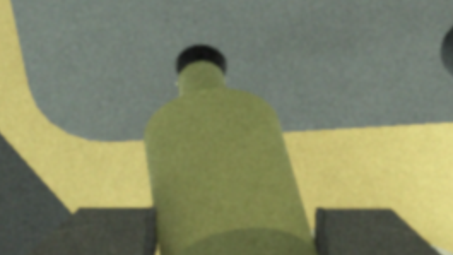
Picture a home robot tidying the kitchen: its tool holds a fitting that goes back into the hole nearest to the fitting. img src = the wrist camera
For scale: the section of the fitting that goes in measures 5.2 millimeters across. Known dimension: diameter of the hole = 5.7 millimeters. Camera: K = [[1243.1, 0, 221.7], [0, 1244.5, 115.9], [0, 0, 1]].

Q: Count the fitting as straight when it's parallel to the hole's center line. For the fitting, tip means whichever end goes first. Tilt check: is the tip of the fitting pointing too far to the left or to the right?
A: left
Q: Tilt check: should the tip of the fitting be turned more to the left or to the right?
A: right
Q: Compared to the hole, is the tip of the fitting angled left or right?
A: Left.
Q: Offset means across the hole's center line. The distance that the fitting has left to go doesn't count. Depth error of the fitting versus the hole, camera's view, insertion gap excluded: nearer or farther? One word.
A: nearer
